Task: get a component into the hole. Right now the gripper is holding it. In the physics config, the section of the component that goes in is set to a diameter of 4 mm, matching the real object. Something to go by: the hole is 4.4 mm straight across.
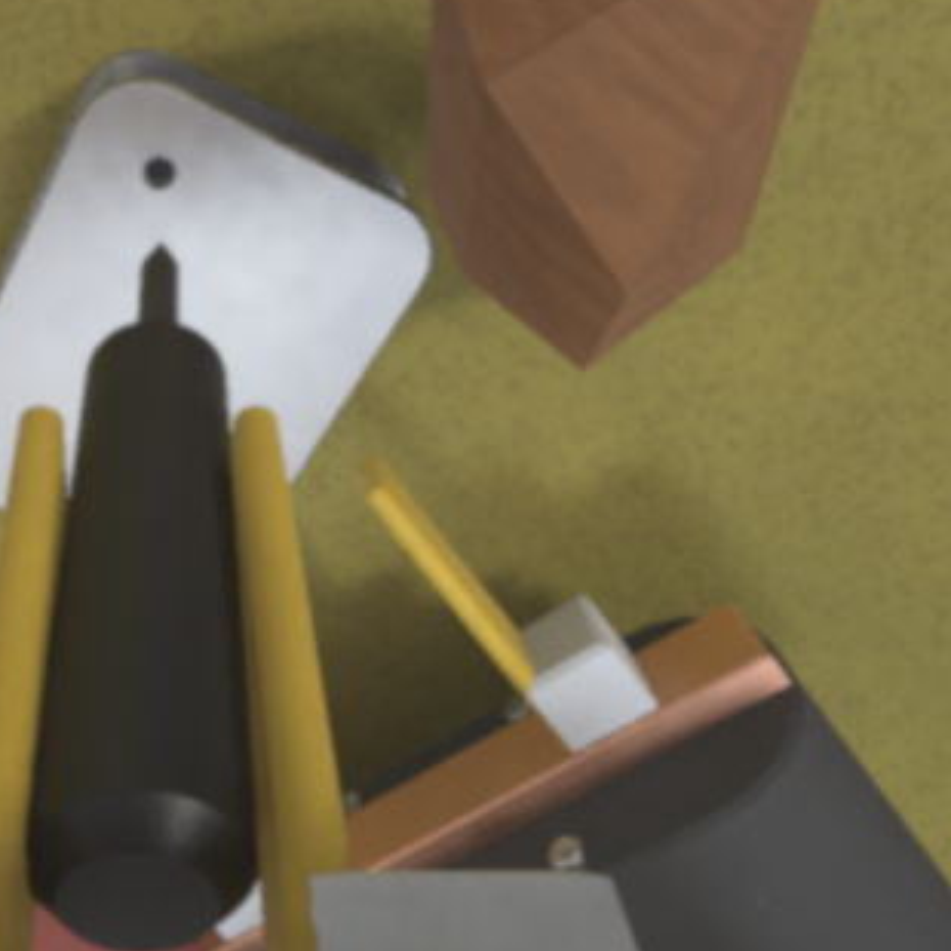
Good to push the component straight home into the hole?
No. Swing the component's rear end 4.0 degrees toward the camera, pivoting on its tip. Shift the component 0.6 mm away from the camera. Then guide it straight in.
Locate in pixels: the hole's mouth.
(159,173)
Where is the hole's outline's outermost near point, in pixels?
(158,156)
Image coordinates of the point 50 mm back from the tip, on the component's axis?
(149,554)
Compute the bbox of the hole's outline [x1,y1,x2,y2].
[141, 156, 176, 190]
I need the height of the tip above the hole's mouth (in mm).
26.7 mm
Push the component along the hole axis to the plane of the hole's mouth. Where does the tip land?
(158,169)
